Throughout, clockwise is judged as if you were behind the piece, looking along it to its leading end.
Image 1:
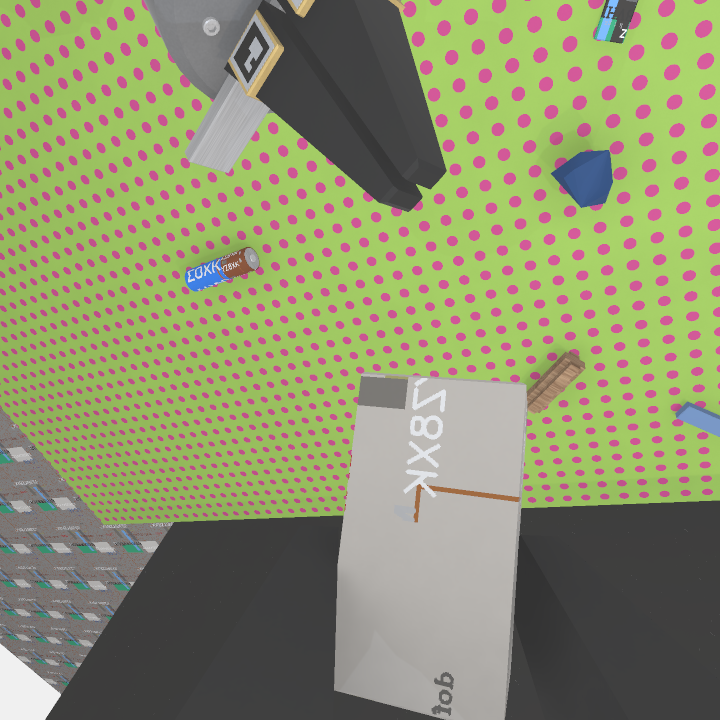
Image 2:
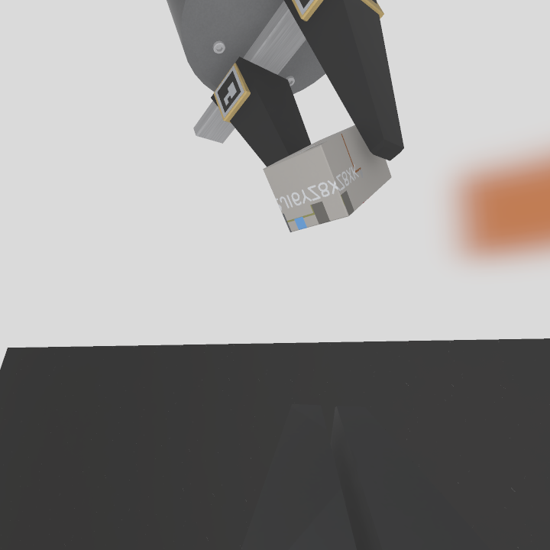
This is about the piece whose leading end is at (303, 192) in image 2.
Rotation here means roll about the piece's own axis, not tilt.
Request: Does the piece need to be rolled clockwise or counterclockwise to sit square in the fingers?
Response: Clockwise

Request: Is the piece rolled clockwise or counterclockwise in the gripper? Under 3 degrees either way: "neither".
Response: Counterclockwise

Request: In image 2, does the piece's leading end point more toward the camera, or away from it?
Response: Toward
